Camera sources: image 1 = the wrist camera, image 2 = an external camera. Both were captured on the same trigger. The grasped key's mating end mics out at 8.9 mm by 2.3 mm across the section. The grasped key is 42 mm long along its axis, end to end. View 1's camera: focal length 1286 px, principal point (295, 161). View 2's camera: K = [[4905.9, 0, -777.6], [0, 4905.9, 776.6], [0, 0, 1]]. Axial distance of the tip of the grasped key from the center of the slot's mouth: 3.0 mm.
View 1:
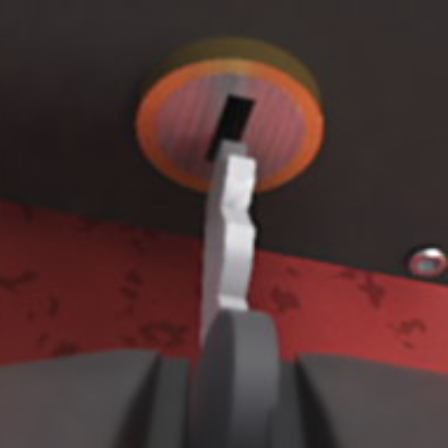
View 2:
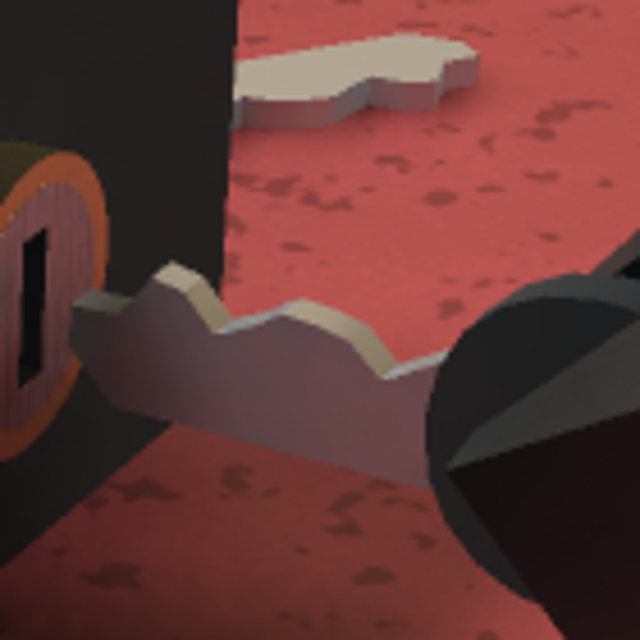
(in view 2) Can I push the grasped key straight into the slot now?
Yes. It's lined up and straight, so slide it straight in.
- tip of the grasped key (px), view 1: (230, 151)
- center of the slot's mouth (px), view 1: (229, 130)
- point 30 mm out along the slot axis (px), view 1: (222, 381)
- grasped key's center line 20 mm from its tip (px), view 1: (226, 314)
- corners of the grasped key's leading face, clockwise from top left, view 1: (222, 140), (246, 144), (238, 163), (215, 158)
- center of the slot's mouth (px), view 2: (32, 307)
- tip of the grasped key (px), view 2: (79, 317)
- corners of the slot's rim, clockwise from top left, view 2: (22, 242), (47, 224), (41, 371), (17, 390)
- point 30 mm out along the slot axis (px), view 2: (516, 430)
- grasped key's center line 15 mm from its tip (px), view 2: (317, 378)
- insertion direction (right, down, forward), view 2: [-0.80, -0.28, 0.53]
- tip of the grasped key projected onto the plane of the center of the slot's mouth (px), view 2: (33, 306)
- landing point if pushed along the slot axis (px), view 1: (231, 130)
